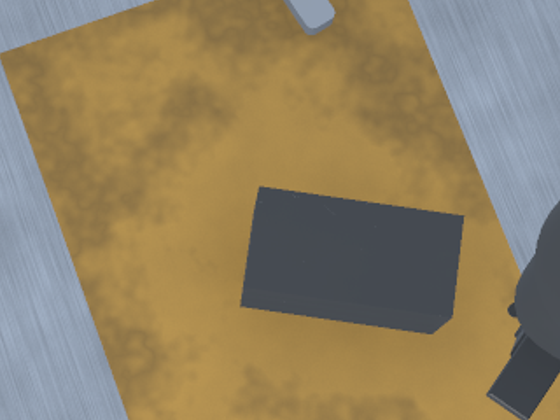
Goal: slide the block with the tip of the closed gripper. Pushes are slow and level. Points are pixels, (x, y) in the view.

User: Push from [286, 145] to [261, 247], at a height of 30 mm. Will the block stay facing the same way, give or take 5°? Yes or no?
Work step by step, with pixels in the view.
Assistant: In the view, it goes mostly down.
The center of mass is at [348, 262].
The push's line passes left of the center of mass.
Pushing down, left of the center of mass, turns it counterclockwise.
Answer: No
